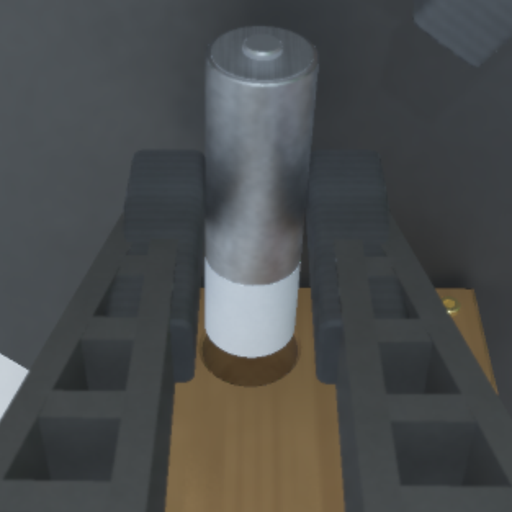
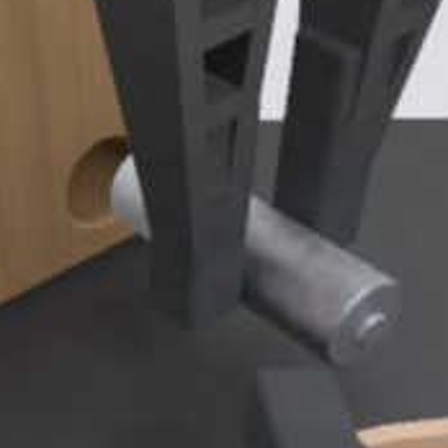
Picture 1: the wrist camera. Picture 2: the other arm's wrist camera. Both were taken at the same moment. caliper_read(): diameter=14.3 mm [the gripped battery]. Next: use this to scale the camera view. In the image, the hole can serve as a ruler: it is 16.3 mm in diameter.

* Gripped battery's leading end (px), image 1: x=249, y=324
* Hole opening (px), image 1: x=249, y=346
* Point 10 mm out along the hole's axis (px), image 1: x=249, y=305
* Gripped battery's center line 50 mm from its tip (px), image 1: x=262, y=52
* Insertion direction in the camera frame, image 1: [0.02, 0.74, 0.67]
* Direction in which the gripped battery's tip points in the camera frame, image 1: [-0.01, 0.75, 0.66]
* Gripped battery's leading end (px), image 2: x=143, y=182
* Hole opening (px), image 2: x=104, y=183
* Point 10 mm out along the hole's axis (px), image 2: x=141, y=205
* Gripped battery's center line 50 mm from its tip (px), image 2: x=367, y=327
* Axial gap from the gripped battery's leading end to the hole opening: 10.7 mm
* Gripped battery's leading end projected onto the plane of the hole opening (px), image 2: x=103, y=159
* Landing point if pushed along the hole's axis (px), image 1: x=249, y=367
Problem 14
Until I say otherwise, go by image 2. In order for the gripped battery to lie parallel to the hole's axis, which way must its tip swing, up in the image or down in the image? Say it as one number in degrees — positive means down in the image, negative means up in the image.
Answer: 2
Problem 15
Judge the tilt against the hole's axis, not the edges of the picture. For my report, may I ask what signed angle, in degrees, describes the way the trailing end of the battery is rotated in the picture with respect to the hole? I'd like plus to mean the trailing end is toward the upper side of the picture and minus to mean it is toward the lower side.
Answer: -2°
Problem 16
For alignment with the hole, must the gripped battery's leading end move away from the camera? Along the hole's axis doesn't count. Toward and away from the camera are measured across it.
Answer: Yes
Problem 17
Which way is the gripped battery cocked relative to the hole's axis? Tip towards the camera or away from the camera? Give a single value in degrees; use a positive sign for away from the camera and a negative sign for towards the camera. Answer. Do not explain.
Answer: 1
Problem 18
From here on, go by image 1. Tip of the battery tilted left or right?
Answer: Left
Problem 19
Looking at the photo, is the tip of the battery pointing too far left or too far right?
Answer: It's pointing too far left.
